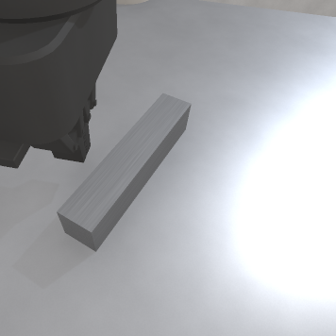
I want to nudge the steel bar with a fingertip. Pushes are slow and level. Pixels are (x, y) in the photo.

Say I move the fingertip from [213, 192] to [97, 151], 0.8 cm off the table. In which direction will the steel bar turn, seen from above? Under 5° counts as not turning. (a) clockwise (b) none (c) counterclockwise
c
